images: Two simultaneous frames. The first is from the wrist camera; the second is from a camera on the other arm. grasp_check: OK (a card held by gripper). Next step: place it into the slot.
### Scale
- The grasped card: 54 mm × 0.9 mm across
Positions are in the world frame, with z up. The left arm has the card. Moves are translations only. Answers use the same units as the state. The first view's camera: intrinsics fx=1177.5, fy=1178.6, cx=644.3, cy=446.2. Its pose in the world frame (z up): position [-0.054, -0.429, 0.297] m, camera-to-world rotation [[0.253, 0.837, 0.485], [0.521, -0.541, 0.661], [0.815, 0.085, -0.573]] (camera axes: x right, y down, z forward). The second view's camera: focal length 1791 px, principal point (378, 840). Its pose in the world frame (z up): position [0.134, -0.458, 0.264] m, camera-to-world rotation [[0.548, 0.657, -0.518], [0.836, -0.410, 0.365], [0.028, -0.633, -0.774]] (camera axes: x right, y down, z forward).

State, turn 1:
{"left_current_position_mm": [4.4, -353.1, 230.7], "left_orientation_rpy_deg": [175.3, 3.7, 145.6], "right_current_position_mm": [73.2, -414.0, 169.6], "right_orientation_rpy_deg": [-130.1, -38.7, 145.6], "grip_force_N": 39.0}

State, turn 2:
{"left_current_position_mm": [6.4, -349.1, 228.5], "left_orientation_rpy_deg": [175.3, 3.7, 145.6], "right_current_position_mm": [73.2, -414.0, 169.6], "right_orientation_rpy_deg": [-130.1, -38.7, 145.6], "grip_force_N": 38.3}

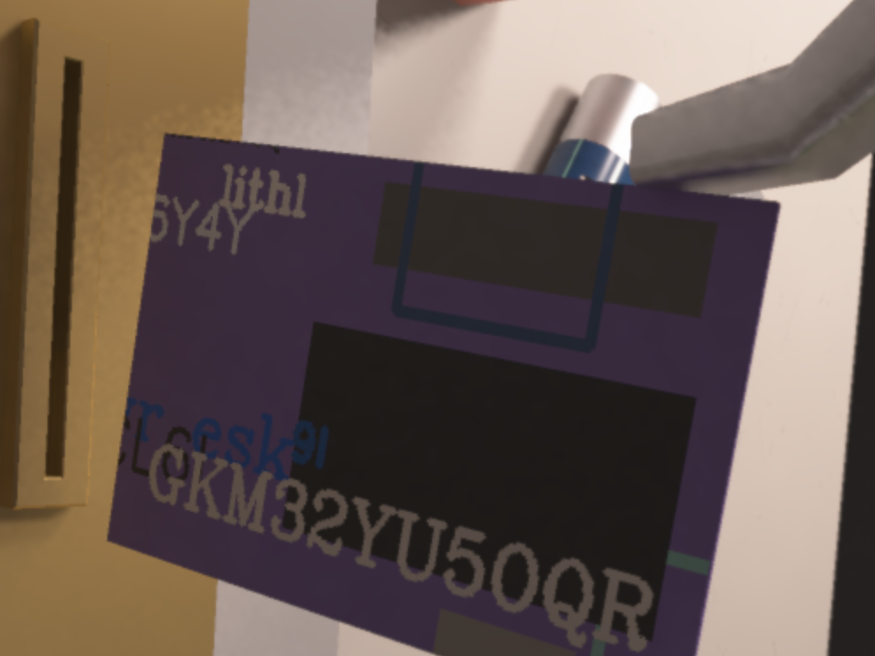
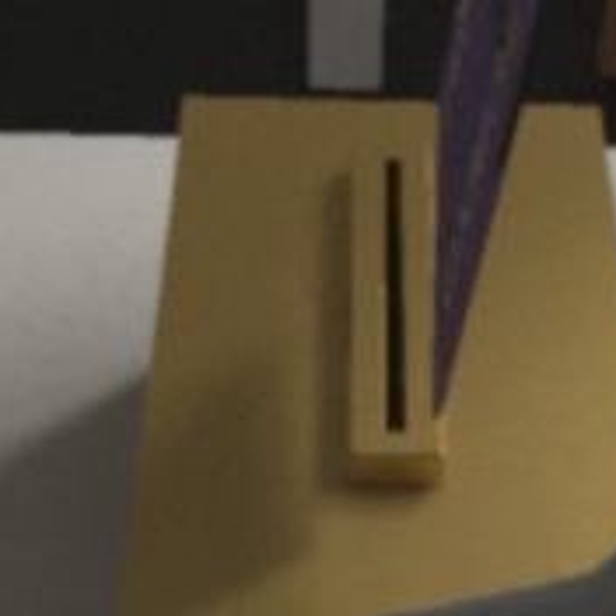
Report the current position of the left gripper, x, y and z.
[6.4, -349.1, 228.5]

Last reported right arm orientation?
[-130.1, -38.7, 145.6]

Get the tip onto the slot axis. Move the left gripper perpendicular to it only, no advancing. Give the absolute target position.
[-3.2, -348.2, 228.5]
